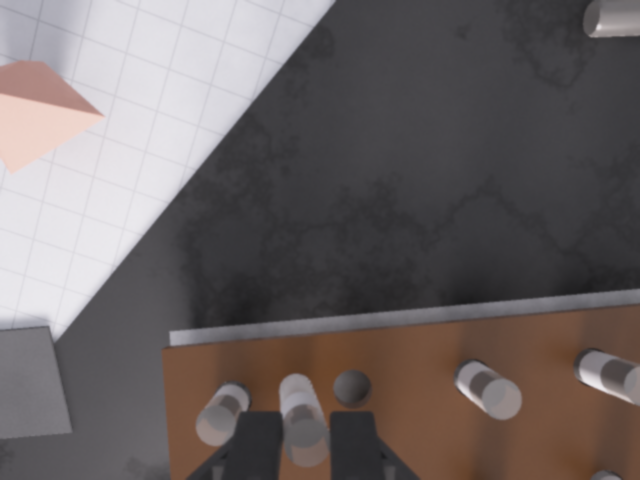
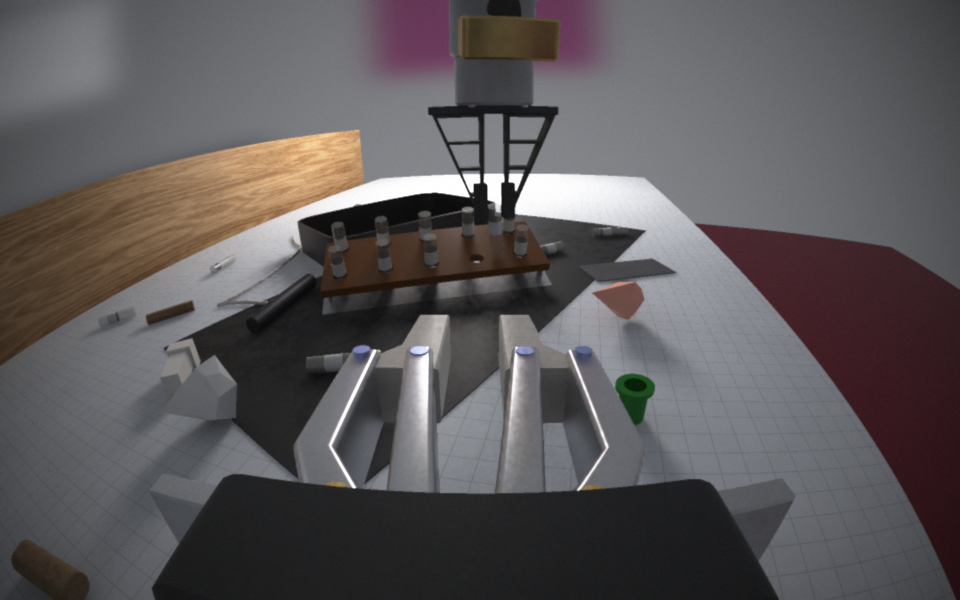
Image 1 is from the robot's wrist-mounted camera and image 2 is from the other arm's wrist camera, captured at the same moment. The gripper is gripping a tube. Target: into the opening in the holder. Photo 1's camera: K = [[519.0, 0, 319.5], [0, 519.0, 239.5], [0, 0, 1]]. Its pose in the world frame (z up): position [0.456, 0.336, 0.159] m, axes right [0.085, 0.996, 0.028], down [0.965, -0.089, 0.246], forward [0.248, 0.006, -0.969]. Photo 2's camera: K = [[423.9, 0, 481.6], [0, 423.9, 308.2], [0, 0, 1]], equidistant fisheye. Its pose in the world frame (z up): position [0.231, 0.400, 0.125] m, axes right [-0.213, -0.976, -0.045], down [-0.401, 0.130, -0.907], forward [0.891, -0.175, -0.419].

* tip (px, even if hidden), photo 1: x=296, y=390
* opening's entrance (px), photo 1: x=352, y=389
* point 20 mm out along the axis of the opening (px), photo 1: x=357, y=408
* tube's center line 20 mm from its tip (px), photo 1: x=300, y=410
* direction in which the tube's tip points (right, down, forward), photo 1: [-0.10, 0.04, 0.99]
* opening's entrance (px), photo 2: x=476, y=258
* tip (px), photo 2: x=497, y=255
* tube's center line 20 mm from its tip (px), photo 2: x=496, y=233
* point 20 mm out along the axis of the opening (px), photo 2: x=476, y=236
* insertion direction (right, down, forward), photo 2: [-0.02, 0.75, 0.67]
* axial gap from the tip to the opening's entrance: 1.5 mm
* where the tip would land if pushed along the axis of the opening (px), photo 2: x=497, y=257
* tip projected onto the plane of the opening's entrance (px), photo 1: x=296, y=389
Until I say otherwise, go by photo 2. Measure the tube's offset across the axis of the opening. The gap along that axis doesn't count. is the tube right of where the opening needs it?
yes
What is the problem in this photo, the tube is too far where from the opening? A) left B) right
B
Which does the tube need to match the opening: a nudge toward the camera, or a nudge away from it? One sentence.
It needs a nudge toward the camera.
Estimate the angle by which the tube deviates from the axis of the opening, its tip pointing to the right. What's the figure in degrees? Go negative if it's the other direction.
6
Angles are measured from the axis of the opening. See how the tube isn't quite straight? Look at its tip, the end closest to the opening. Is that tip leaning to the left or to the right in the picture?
Right
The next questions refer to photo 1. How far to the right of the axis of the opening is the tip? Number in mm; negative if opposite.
-16.3
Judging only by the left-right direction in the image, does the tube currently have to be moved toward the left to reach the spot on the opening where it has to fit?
No
